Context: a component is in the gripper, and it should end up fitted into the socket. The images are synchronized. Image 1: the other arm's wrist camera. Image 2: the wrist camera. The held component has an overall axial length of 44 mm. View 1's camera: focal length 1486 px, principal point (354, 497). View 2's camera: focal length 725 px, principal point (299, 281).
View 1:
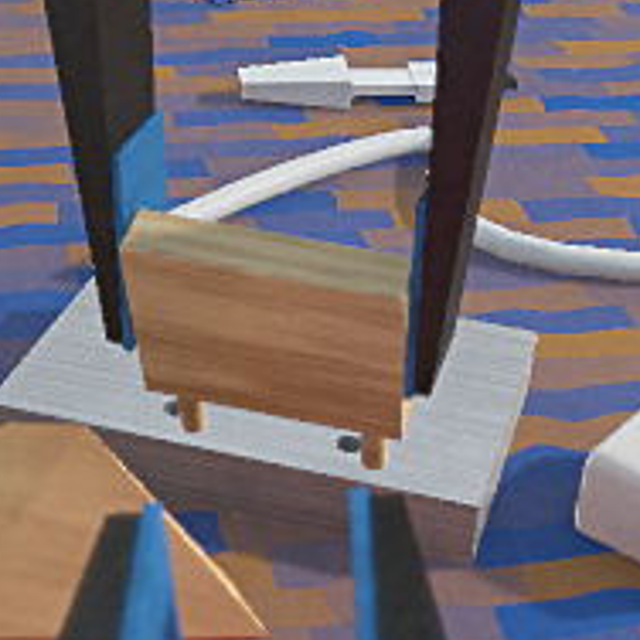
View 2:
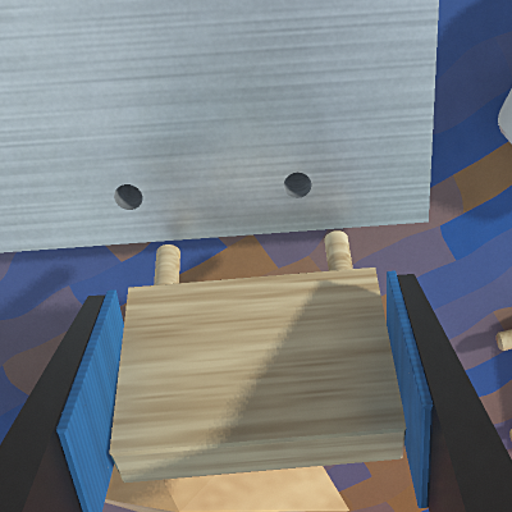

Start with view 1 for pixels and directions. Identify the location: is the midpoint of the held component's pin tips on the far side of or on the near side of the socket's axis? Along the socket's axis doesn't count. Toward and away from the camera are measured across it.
Near side
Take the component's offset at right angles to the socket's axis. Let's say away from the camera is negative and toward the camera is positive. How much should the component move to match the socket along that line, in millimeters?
-11 mm
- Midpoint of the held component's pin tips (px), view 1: (283, 443)
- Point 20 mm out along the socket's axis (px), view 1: (265, 325)
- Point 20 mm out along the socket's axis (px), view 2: (207, 243)
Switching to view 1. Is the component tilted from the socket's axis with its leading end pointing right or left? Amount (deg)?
4° right
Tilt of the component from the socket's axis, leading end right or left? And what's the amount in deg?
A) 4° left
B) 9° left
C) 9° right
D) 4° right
D
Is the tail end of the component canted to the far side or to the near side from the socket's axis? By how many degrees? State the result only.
16° to the near side
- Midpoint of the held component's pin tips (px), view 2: (252, 243)
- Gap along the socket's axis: 4 mm
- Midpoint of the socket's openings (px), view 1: (262, 425)
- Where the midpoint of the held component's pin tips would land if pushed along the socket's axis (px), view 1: (282, 463)
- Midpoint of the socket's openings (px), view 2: (213, 191)
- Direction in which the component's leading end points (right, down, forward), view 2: [-0.07, -0.74, 0.67]
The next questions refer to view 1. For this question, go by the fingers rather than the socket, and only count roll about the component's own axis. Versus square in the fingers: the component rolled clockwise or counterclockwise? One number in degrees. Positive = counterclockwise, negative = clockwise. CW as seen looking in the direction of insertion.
0
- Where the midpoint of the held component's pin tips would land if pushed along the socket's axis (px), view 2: (252, 233)
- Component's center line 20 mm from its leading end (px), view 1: (276, 363)
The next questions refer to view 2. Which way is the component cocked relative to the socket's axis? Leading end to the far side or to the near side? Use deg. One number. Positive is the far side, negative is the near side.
-16
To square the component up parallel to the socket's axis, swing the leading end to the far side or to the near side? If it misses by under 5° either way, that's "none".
Far side
